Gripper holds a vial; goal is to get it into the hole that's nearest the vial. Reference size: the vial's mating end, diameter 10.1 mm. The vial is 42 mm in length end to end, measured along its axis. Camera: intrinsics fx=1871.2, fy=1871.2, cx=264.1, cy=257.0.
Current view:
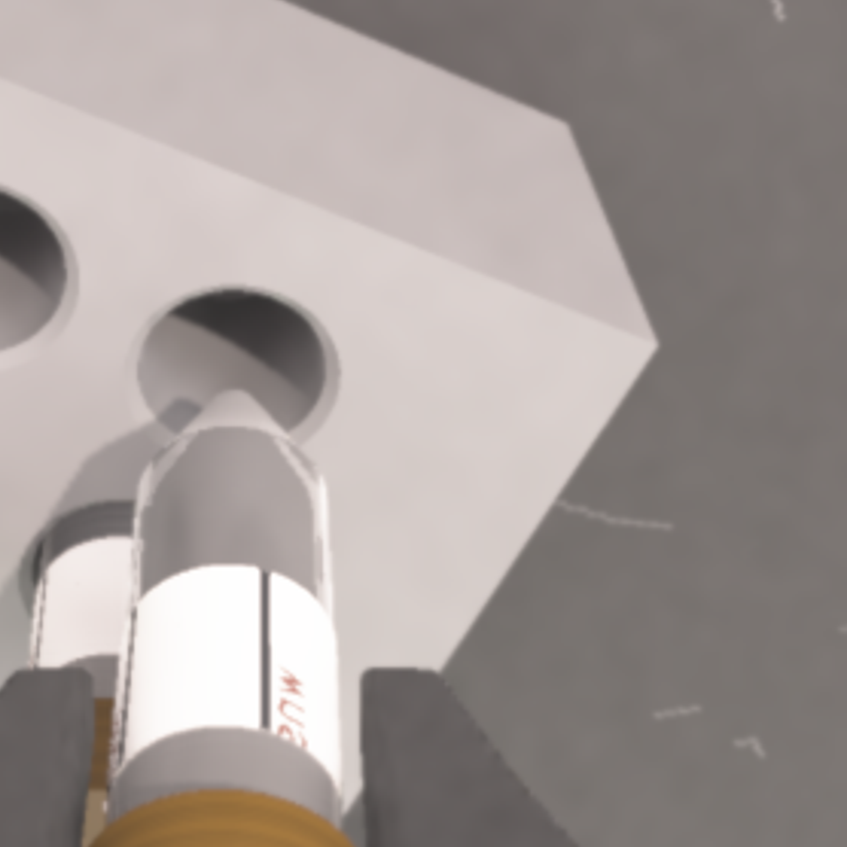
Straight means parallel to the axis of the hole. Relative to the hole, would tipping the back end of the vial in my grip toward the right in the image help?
Yes
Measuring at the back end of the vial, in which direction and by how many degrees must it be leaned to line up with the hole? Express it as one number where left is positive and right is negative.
-2°
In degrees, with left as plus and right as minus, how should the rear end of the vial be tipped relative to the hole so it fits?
-2°
